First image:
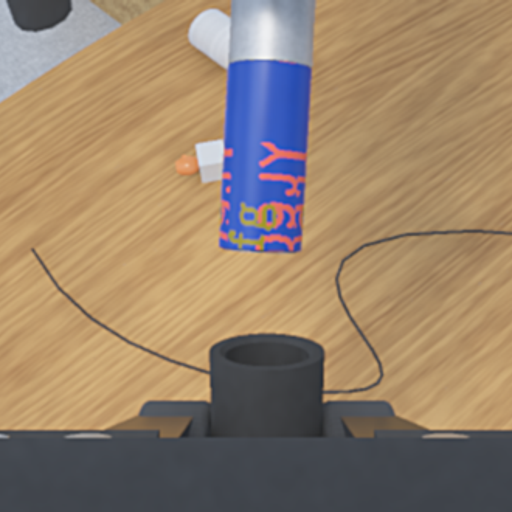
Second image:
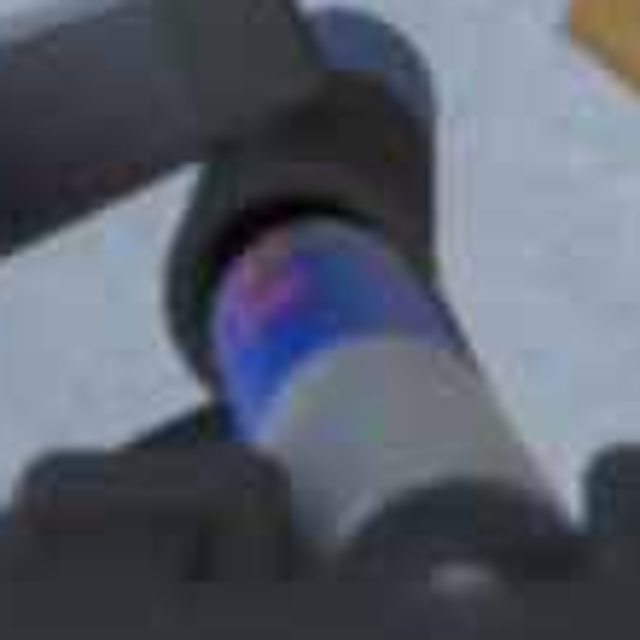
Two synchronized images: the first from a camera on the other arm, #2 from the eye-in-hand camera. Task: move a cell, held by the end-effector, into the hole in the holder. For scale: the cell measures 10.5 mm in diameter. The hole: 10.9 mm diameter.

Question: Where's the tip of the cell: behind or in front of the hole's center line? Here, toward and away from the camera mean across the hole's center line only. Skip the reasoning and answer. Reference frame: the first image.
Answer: behind
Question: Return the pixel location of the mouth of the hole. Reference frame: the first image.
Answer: (266, 350)
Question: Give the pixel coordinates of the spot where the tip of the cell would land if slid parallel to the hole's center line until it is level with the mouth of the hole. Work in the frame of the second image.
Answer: (326, 264)
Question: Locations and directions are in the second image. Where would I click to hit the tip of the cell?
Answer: (317, 323)
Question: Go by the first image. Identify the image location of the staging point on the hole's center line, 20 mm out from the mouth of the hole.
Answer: (266, 195)
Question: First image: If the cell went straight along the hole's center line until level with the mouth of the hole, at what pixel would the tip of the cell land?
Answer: (260, 345)
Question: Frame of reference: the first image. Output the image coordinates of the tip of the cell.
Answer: (260, 250)
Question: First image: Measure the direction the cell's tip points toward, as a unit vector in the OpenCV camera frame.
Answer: [-0.05, 0.95, 0.30]
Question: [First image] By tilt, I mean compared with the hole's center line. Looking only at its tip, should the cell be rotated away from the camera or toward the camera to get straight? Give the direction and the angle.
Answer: Away from the camera, 8°
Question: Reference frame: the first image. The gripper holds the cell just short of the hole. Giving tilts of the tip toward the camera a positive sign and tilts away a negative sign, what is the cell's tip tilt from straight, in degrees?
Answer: +8°
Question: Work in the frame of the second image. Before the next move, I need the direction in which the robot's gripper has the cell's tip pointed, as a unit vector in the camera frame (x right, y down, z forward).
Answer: [-0.17, -0.33, 0.93]
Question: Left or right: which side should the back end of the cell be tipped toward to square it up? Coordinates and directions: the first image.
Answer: Left
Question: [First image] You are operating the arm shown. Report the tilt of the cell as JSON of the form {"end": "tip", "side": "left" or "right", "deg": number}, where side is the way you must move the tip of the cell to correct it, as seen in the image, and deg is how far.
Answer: {"end": "tip", "side": "right", "deg": 3}
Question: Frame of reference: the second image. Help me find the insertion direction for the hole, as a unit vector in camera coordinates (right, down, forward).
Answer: [-0.02, -0.35, 0.94]
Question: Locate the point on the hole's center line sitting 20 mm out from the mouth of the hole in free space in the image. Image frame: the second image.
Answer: (281, 395)
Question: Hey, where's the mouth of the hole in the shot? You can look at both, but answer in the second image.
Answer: (299, 294)
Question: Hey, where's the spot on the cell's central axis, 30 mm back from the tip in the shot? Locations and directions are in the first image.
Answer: (272, 19)
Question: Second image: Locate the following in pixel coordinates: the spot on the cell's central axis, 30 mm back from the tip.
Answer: (402, 497)
